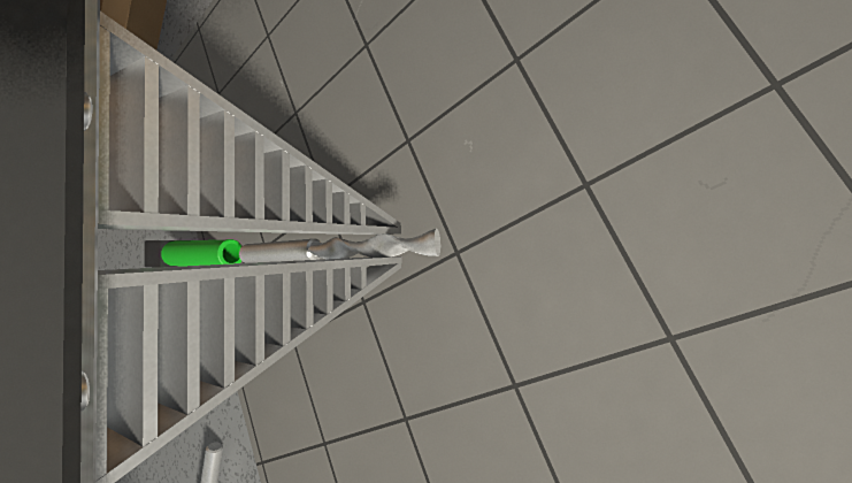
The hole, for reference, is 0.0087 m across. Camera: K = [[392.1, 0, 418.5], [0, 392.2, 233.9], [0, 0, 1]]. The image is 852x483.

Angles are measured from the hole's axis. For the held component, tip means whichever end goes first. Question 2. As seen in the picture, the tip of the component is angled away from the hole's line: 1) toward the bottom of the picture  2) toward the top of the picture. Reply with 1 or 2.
1
